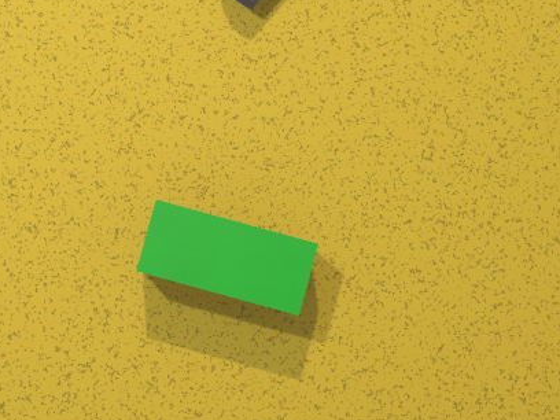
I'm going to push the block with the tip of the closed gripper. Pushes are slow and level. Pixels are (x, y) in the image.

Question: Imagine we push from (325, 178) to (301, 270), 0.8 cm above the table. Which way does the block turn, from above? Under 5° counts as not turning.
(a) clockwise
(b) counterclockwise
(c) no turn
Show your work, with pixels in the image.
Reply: In the image, it goes mostly down.
The center of mass is at (226, 257).
The push's line passes right of the center of mass.
Pushing down, right of the center of mass, turns it clockwise.
Answer: a
